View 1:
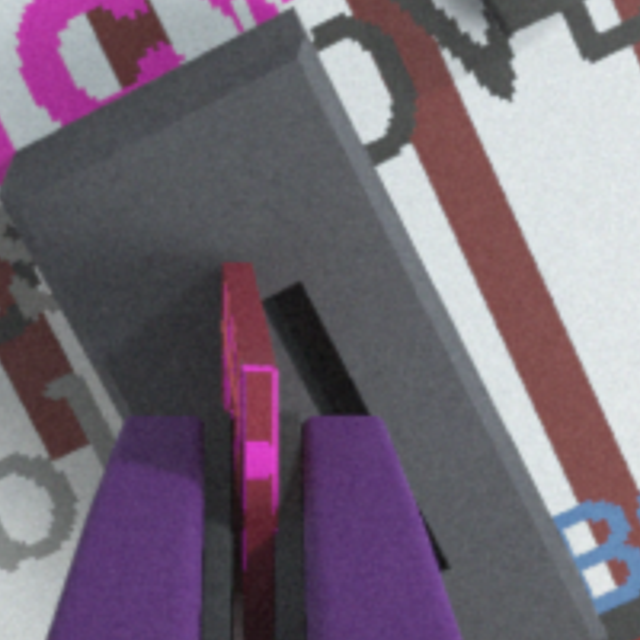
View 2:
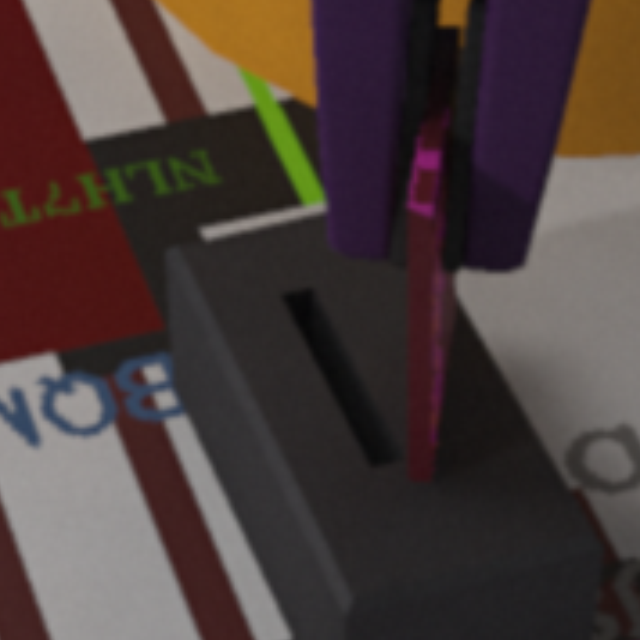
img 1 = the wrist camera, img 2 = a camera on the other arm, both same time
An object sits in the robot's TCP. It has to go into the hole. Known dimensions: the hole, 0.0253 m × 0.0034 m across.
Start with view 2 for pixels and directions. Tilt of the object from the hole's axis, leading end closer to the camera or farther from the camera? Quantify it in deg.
1° farther
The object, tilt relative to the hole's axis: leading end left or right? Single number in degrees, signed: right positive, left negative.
2
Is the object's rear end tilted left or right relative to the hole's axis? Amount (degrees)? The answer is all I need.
2° left
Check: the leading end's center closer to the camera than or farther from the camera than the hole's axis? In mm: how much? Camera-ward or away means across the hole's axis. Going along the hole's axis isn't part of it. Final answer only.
2 mm closer
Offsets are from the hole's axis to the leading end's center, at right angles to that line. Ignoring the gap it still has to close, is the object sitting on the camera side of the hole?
Yes
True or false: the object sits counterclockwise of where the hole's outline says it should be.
False.
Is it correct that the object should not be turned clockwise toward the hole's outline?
Yes
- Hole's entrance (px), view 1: (356, 437)
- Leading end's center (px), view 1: (237, 419)
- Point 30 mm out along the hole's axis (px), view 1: (387, 573)
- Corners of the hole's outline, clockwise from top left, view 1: (259, 301), (300, 280), (451, 568), (410, 588)
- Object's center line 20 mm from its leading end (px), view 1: (250, 499)
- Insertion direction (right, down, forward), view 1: [-0.02, -0.29, 0.96]
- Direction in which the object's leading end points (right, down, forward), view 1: [-0.05, -0.28, 0.96]
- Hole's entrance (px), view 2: (341, 374)
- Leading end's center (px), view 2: (432, 391)
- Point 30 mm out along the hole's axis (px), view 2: (343, 112)
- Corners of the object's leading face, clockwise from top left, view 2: (434, 304), (456, 305), (430, 483), (408, 482)
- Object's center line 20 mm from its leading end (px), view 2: (434, 224)
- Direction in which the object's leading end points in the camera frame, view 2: [0.03, 0.57, 0.82]
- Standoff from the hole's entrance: 0 mm
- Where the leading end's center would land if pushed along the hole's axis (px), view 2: (432, 394)
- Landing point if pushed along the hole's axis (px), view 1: (237, 418)
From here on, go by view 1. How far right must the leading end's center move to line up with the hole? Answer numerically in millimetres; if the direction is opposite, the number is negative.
9
